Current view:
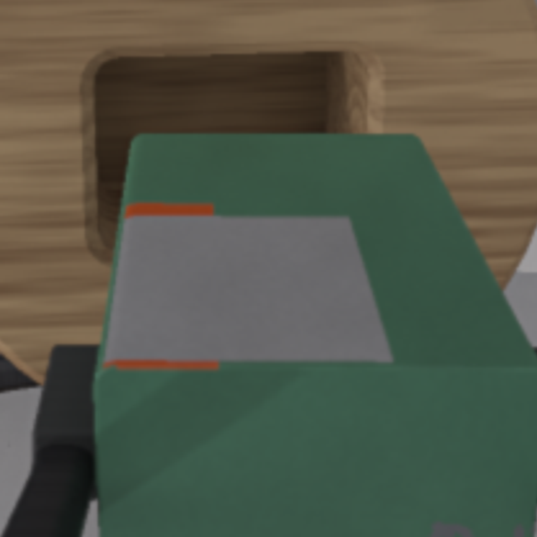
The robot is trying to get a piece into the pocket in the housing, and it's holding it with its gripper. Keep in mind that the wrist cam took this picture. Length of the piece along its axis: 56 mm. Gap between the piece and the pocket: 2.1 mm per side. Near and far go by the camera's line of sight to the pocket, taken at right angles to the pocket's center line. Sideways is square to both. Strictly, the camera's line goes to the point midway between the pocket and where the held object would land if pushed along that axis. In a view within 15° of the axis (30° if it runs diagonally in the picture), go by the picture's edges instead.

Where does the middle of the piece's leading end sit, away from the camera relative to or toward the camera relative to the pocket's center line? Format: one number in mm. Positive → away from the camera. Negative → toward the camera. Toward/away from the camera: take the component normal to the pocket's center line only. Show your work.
Leading end at (274, 229), pocket at (233, 157)
Gap along the axis ≈ 24.2 mm
Pushed straight in, it lands at (248, 172)
Its miss has a component of 19.6 px away from the camera
Scale that way ≈ 6.22 px/mm
Offset = 19.6 / 6.22 = 3.2 mm
=> 3.2
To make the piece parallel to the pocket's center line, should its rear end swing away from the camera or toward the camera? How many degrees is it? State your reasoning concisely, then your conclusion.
Leading end at (274, 229)
50 mm back along its center line: (310, 461)
If it were straight, that would be at (363, 428)
The difference has a component of 11.1 px away from the camera
At about 9.75 px/mm, that's 11.1 / 9.75 = 1.1 mm
Its rear end leans asin(1.1 / 50) = 1° that way, so its leading end points toward the camera
=> toward, 1°
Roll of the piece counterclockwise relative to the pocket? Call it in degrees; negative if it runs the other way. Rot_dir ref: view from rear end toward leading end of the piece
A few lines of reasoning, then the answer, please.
Across its leading end, its midline runs from (132, 228) to (417, 229)
Matched to the pocket, that would run from (132, 229) to (417, 229)
So it's rolled about 0°
=> 0
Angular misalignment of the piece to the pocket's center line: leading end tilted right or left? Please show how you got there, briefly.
Leading end at (274, 229)
50 mm back along its center line: (310, 461)
If it were straight, that would be at (363, 428)
The difference has a component of 62.1 px left
At about 11.07 px/mm, that's 62.1 / 11.07 = 5.6 mm
Its rear end leans asin(5.6 / 50) = 6° that way, so its leading end points right
=> right
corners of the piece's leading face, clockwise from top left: (130, 132), (423, 133), (411, 320), (133, 319)
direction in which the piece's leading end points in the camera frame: [0.02, -0.31, 0.95]
